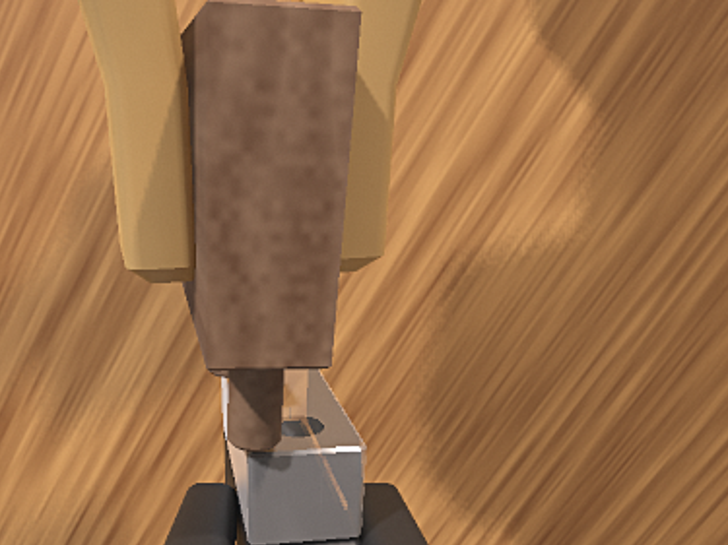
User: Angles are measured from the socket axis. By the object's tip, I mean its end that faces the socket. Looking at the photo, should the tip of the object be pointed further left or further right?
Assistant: It should be pointed further right.

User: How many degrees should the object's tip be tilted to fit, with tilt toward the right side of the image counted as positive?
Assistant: 3°

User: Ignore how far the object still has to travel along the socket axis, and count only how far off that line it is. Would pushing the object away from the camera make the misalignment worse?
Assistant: No

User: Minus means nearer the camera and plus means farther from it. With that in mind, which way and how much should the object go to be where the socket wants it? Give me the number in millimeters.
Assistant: +7.0 mm

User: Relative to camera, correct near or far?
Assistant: Far

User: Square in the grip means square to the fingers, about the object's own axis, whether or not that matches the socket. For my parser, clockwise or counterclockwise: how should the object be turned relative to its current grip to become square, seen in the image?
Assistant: counterclockwise

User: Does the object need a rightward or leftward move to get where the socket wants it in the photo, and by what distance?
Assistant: Rightward, 5.5 mm

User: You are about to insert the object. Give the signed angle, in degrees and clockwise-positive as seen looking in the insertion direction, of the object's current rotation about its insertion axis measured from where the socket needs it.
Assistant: -2°
